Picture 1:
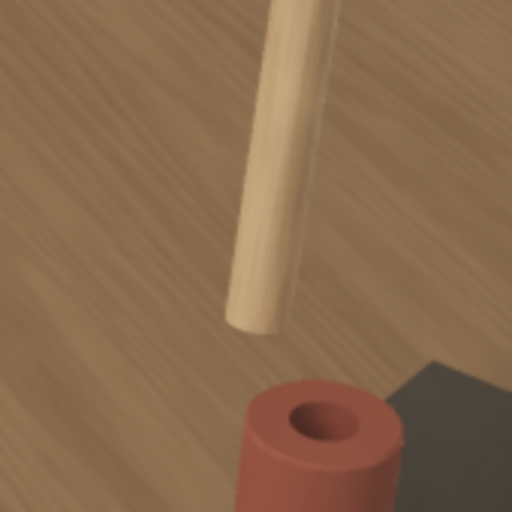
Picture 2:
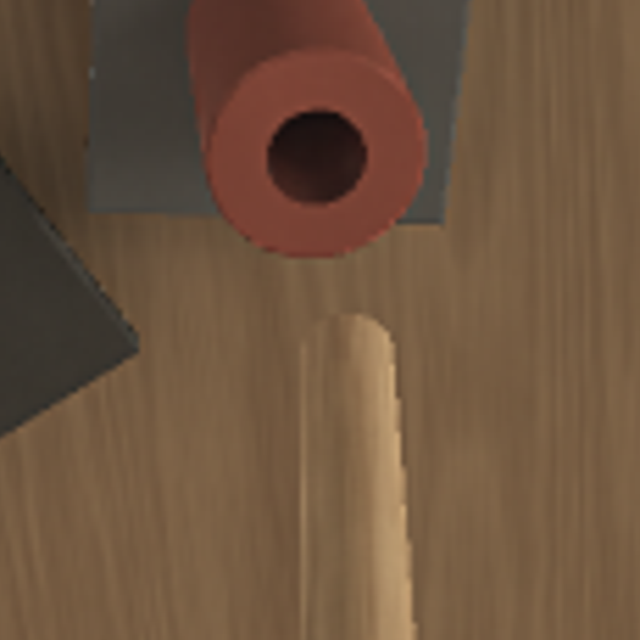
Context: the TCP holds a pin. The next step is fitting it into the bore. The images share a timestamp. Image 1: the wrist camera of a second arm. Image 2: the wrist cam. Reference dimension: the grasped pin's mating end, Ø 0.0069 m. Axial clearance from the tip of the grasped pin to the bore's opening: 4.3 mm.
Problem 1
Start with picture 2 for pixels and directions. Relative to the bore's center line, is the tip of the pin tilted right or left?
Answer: right

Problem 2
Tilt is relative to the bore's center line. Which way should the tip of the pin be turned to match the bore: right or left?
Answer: Left

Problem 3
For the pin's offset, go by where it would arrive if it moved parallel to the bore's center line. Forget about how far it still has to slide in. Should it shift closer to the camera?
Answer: Yes

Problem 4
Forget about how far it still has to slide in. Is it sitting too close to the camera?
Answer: No

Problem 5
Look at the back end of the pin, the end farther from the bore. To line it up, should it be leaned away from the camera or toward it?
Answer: Toward it

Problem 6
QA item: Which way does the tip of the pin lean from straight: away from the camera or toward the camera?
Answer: The tip leans 4° toward the camera.
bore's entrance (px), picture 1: [324, 421]
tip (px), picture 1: [257, 320]
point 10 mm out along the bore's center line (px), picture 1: [335, 339]
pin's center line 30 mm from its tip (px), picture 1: [298, 54]
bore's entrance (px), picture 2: [316, 158]
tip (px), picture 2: [346, 352]
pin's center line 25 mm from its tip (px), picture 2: [355, 576]
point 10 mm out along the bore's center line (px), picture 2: [333, 211]
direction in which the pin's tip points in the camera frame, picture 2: [0.10, -0.52, 0.85]
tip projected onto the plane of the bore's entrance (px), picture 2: [339, 326]
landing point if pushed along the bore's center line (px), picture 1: [253, 354]
